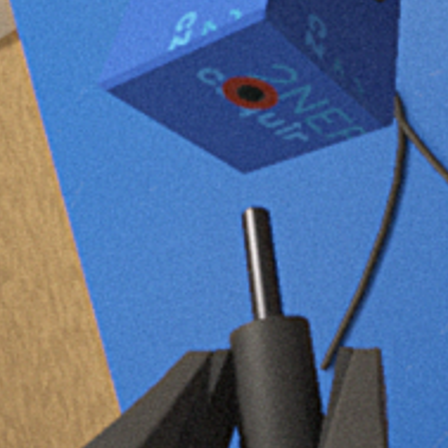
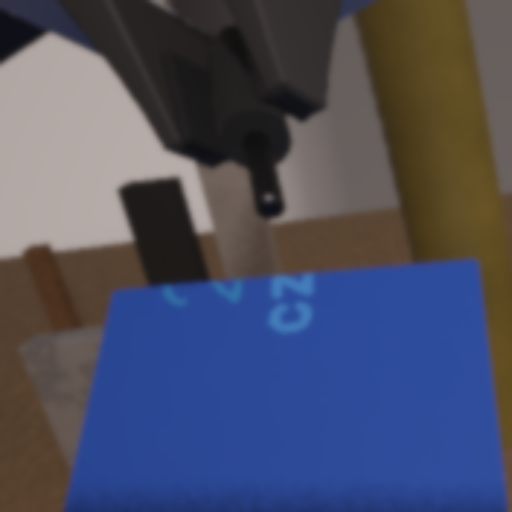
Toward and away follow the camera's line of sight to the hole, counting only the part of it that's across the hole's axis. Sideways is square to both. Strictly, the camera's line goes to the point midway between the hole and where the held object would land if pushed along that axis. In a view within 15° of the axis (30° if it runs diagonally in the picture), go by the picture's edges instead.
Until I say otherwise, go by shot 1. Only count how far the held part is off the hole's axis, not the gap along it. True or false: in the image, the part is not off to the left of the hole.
True
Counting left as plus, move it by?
4.1 mm
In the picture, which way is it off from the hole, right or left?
right
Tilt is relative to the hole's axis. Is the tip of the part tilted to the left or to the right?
The tip is tilted to the left.
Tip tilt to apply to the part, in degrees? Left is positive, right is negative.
-14.7°
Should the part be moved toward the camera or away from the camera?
away from the camera
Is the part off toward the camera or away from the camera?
toward the camera
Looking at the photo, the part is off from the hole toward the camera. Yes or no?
Yes
